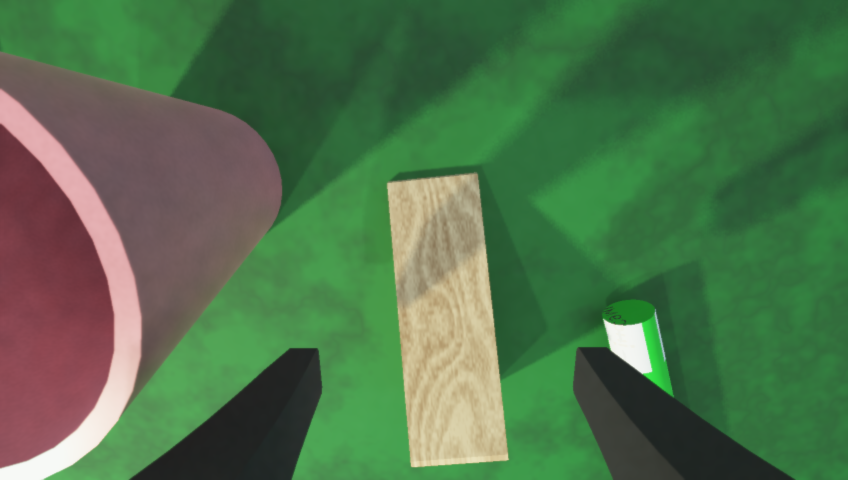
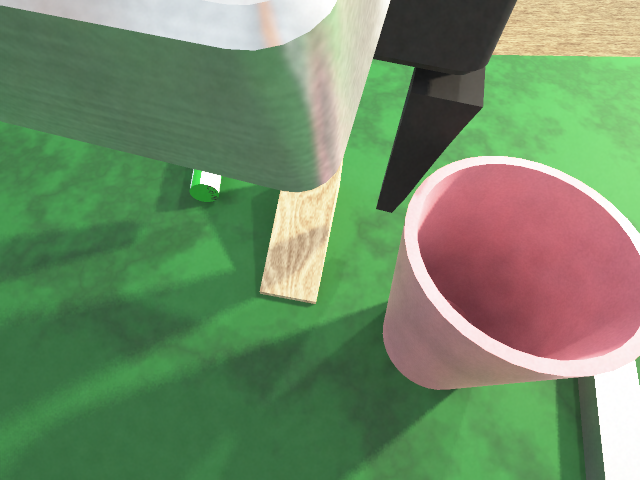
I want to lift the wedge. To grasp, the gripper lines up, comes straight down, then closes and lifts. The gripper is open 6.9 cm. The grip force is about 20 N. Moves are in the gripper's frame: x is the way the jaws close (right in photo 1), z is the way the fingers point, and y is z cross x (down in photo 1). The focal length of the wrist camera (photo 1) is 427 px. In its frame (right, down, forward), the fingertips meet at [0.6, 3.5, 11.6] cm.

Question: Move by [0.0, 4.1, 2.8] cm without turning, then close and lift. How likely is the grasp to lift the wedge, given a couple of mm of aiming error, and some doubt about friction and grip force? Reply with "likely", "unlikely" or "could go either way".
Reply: unlikely

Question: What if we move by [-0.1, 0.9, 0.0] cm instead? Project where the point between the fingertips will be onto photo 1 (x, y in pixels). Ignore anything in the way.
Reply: [441, 396]
